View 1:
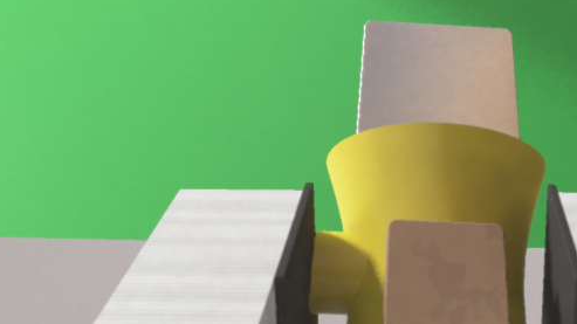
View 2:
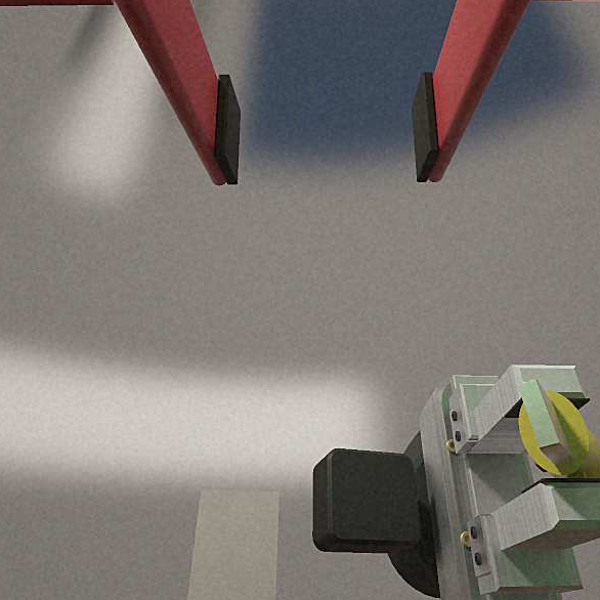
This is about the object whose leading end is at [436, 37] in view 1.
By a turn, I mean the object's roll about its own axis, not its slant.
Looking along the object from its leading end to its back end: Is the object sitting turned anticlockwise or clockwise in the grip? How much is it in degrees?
anticlockwise, 5 degrees

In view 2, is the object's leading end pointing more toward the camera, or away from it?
toward

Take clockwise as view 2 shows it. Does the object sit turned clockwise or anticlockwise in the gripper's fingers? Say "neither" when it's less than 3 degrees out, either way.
anticlockwise
